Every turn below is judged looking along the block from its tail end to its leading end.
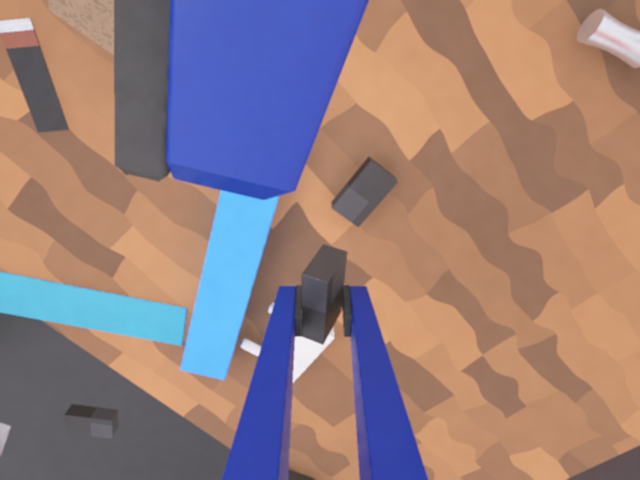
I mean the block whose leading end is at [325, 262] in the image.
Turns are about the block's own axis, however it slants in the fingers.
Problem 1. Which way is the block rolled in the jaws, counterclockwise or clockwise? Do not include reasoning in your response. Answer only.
Counterclockwise
